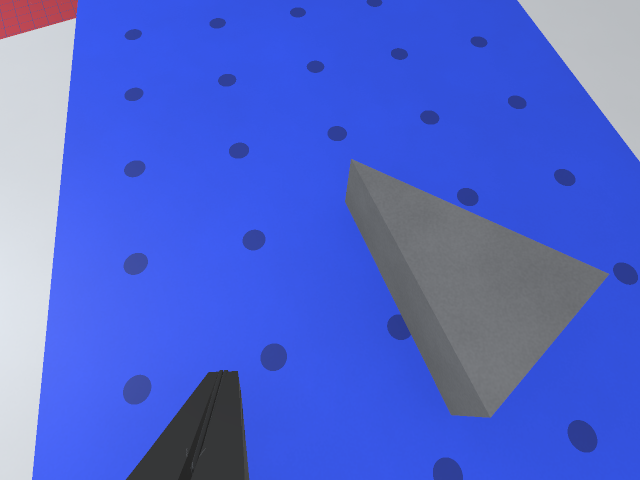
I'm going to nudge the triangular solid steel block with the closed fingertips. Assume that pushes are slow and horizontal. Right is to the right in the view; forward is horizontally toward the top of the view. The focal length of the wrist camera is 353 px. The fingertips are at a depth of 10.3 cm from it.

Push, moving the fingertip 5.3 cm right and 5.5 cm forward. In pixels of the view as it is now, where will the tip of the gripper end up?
(389, 218)

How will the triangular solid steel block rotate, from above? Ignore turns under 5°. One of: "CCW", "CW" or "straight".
CW

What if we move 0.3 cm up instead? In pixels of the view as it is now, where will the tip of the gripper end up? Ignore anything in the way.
(223, 380)
